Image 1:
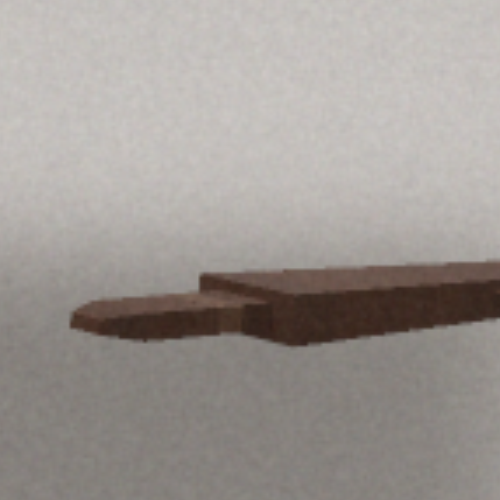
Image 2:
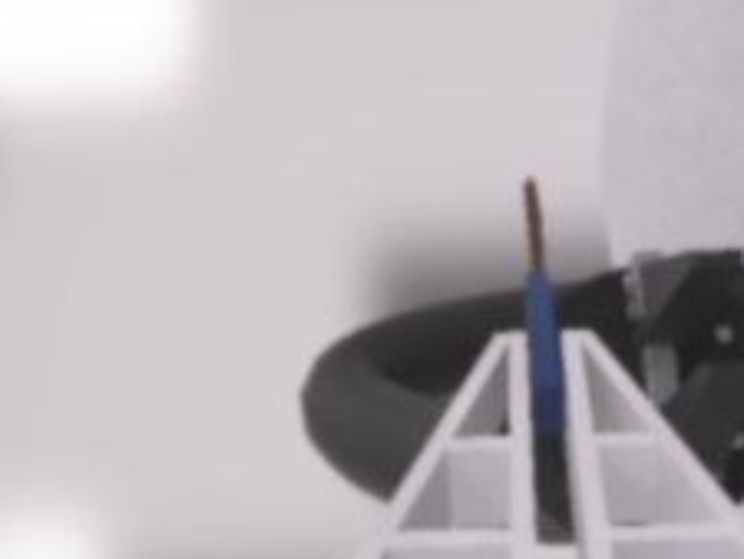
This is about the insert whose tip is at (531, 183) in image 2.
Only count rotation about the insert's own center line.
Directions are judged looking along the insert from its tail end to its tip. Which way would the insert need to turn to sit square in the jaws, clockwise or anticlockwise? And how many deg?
Clockwise, 8.9 degrees
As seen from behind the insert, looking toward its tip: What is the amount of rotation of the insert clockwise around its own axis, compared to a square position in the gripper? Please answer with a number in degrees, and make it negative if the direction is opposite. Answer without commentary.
-8.9
